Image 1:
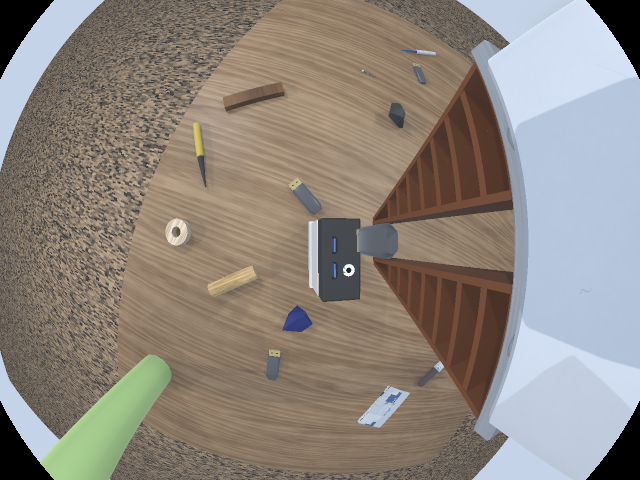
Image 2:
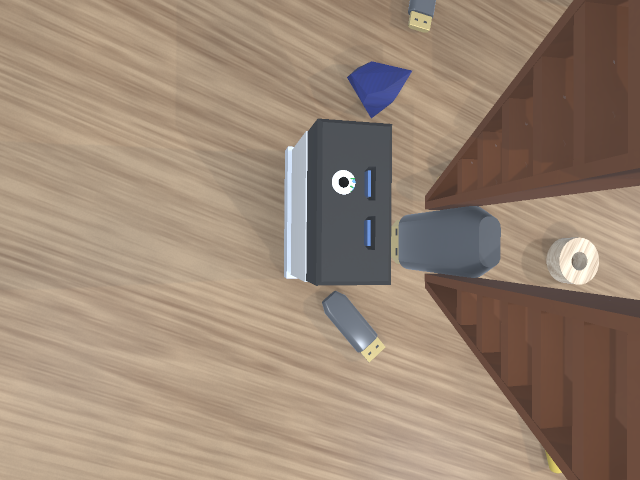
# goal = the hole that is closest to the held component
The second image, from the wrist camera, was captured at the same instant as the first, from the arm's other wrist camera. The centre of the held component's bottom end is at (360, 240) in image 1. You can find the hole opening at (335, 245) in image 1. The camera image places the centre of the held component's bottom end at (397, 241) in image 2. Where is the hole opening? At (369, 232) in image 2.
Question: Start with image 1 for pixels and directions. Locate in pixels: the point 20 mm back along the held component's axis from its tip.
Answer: (370, 240)
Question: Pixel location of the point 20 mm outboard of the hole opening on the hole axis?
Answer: (341, 245)
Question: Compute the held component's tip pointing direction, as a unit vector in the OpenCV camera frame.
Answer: [-0.12, 0.00, 0.99]
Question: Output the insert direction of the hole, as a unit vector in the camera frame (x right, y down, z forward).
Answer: [-0.16, 0.00, 0.99]
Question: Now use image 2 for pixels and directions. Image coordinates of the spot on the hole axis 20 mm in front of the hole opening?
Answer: (386, 231)
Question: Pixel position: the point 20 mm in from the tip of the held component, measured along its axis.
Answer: (427, 241)
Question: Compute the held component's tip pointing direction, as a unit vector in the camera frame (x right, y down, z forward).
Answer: [-0.25, 0.00, 0.97]
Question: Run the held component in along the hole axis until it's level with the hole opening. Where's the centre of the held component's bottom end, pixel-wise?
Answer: (355, 241)
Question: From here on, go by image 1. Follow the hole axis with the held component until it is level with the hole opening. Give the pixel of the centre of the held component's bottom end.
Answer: (342, 240)
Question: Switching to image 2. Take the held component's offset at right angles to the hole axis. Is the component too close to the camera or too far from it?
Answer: Too close
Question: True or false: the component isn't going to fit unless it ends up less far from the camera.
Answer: False
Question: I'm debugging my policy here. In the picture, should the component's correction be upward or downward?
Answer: Upward
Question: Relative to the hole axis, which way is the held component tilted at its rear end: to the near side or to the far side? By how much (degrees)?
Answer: far side, 2 degrees
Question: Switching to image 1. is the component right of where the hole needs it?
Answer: yes
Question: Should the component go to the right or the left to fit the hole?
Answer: It should go to the left.
